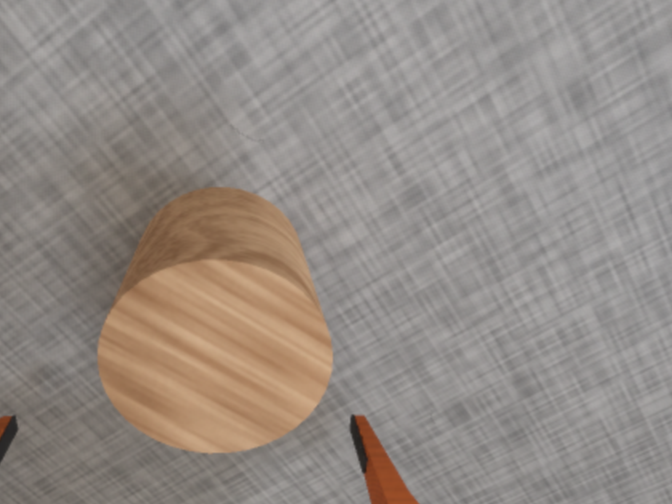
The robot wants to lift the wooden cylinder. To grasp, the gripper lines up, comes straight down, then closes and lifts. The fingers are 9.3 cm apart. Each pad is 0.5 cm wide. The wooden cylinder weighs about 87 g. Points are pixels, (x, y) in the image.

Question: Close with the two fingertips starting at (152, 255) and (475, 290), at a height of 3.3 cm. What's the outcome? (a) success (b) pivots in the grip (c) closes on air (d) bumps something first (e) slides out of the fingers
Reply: d
